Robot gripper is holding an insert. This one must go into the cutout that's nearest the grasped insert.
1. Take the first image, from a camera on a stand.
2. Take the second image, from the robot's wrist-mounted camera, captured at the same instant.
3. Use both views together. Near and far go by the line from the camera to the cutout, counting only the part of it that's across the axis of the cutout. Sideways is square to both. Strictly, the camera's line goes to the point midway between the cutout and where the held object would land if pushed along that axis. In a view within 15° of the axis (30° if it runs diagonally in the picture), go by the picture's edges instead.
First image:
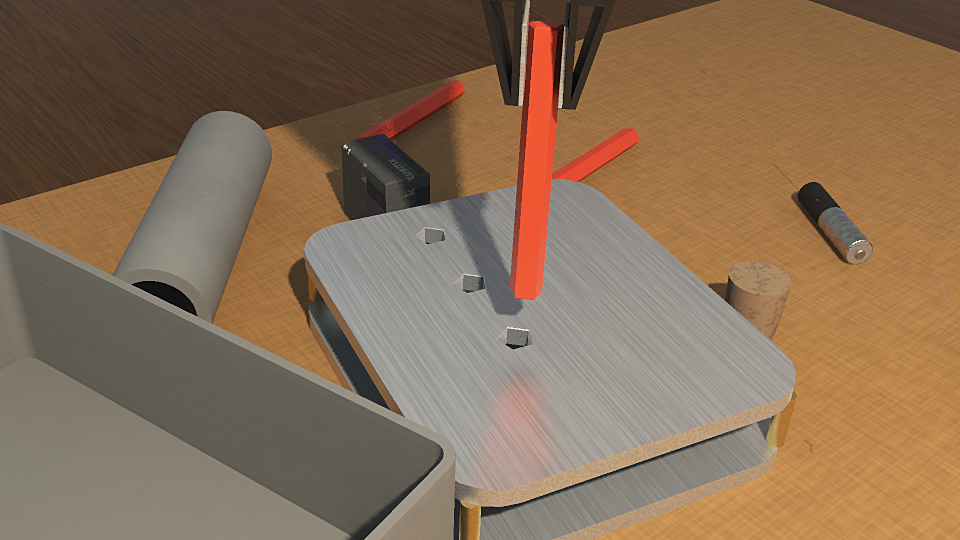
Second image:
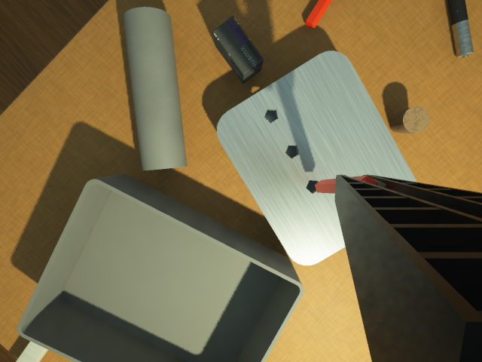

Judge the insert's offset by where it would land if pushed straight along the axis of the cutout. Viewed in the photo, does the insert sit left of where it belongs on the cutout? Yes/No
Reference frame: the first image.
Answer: No

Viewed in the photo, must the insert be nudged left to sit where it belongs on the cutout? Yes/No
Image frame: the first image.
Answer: Yes

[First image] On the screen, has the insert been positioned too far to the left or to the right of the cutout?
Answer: It has been positioned too far to the right.

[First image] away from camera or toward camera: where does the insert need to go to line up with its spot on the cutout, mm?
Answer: toward camera, 1.1 mm

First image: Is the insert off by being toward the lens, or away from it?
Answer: Away from the lens, 1.1 mm.

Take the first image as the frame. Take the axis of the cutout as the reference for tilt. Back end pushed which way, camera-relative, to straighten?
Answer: Toward the camera.

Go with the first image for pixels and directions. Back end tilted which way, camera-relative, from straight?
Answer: Away from the camera.

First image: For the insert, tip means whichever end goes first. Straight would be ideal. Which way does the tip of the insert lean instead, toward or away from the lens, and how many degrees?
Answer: Toward the lens, 7°
